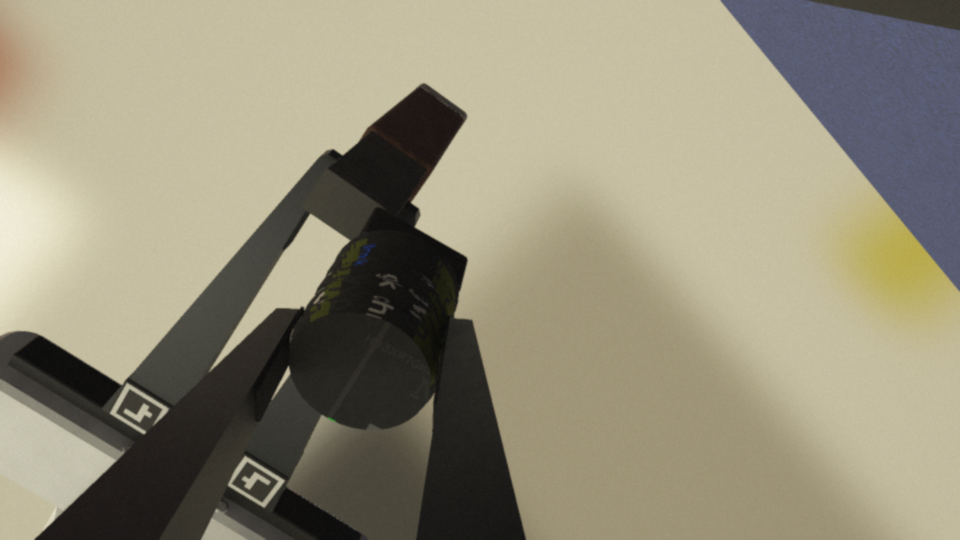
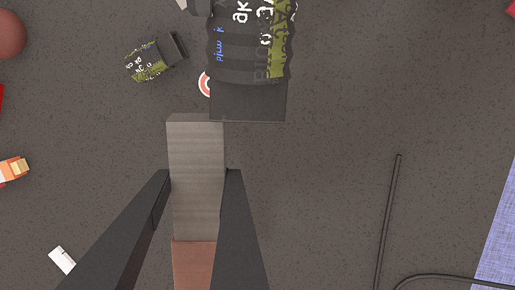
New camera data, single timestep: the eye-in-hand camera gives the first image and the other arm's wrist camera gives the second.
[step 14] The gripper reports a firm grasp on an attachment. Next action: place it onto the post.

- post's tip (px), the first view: [349, 212]
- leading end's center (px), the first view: [406, 259]
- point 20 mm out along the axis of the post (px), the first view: [325, 238]
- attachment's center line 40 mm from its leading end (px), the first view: [370, 346]
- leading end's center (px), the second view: [246, 114]
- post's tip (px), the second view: [196, 117]
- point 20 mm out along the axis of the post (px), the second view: [194, 61]
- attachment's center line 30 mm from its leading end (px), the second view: [250, 28]
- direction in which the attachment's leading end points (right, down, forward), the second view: [-0.06, 0.92, 0.40]
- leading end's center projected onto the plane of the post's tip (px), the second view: [246, 118]
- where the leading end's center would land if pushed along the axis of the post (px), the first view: [407, 257]
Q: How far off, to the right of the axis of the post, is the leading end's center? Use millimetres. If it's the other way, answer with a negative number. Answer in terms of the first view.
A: 14
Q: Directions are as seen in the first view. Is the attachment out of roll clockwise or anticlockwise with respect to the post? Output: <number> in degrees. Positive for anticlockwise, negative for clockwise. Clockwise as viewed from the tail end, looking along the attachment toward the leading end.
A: 4.0
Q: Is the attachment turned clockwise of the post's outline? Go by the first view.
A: No.
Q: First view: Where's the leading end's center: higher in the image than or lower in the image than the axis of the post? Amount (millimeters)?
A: lower, 11 mm
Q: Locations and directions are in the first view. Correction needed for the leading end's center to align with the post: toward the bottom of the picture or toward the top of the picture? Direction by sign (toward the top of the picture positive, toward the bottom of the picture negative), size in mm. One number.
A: 11
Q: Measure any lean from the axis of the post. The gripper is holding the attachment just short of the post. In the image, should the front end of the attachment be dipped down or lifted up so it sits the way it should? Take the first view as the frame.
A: down
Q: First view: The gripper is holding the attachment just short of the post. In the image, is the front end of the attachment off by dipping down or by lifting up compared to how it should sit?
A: up
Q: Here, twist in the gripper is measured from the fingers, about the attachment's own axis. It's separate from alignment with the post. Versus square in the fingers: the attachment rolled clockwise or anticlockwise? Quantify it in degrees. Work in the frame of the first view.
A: clockwise, 27.6 degrees
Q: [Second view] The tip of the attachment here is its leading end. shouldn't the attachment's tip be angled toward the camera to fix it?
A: yes
